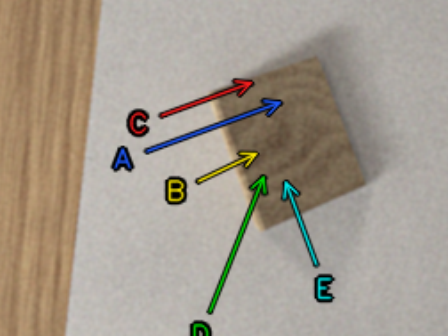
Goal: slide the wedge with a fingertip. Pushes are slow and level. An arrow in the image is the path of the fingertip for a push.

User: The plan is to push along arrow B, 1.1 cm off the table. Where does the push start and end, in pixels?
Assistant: From [198, 181] to [255, 153]

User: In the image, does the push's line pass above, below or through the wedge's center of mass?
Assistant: Through it

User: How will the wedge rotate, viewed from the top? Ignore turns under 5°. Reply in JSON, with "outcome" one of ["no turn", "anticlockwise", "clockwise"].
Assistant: {"outcome": "no turn"}
